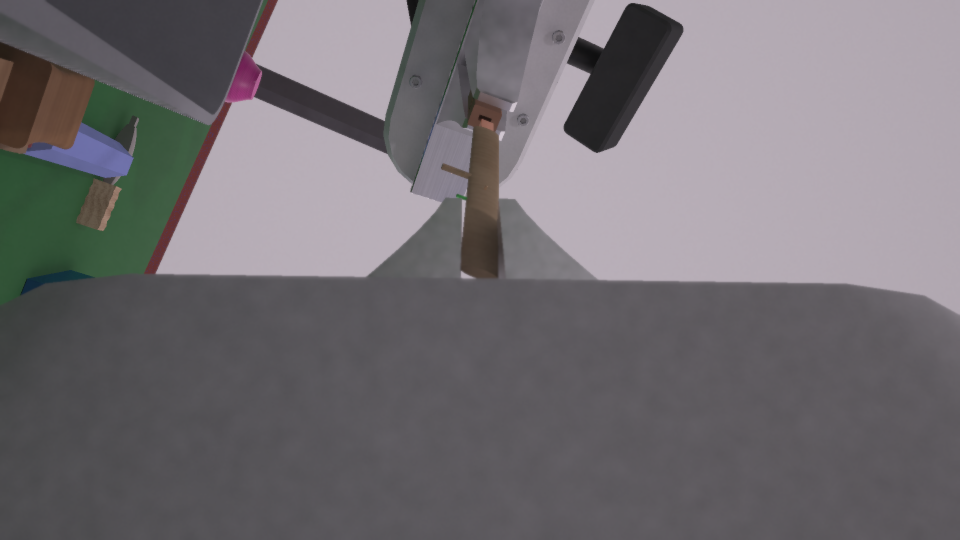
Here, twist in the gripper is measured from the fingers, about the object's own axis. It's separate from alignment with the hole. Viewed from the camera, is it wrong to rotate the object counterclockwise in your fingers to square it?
No
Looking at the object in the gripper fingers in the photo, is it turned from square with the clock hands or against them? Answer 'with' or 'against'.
with
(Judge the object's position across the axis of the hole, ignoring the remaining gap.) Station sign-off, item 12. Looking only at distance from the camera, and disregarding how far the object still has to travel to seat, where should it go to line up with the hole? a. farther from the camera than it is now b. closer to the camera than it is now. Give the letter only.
a
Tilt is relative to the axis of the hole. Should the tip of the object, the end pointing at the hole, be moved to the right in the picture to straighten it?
No
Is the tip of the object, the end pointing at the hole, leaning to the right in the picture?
Yes
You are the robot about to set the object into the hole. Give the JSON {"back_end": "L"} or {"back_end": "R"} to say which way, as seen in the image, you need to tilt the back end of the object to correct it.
{"back_end": "R"}
